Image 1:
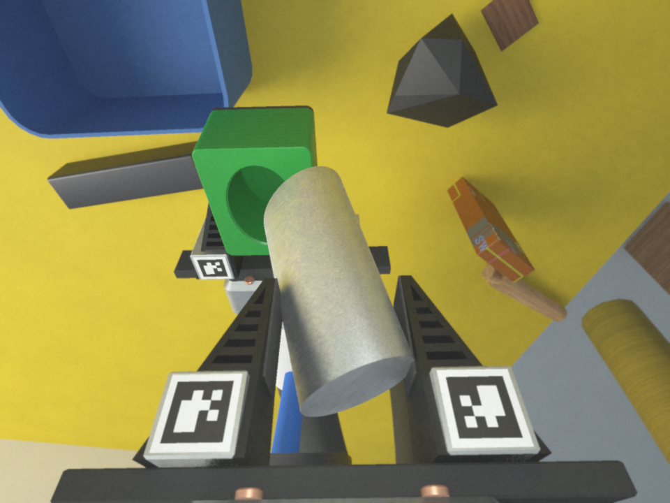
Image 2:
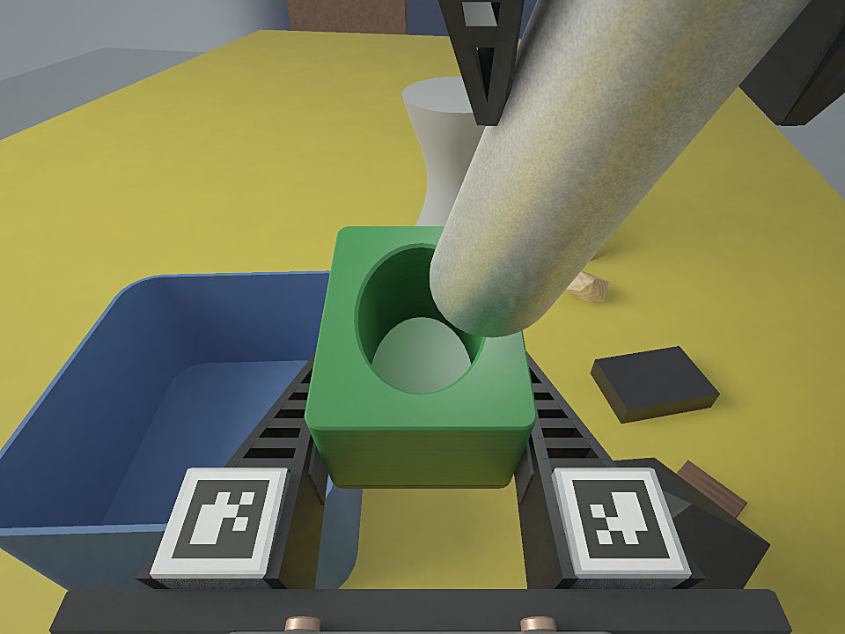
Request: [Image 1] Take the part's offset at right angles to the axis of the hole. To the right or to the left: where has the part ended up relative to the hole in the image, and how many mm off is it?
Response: To the right, 14 mm
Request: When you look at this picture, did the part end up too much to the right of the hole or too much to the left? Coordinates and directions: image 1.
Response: right
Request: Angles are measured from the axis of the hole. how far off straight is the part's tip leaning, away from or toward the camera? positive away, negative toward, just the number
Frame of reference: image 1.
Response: -2.0°
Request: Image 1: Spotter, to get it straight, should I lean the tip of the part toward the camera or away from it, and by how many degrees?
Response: Away from the camera, 2.0°
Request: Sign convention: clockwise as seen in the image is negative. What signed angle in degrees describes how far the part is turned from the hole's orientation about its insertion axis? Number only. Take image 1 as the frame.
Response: -31.1
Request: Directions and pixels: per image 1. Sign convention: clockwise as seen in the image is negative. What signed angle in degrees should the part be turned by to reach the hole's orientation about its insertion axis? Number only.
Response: 31.1
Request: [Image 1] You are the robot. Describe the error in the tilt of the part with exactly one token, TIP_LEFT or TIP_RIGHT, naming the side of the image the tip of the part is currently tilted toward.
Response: TIP_LEFT
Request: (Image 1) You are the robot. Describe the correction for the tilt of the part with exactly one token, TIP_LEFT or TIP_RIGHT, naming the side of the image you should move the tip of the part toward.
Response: TIP_RIGHT
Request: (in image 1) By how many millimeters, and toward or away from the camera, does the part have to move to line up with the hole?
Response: 9 mm away from the camera.
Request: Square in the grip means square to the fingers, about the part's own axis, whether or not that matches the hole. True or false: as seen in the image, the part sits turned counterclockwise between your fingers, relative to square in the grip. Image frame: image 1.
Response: False
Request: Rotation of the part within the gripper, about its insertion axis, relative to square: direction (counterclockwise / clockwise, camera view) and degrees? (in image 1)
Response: clockwise, 31.8°
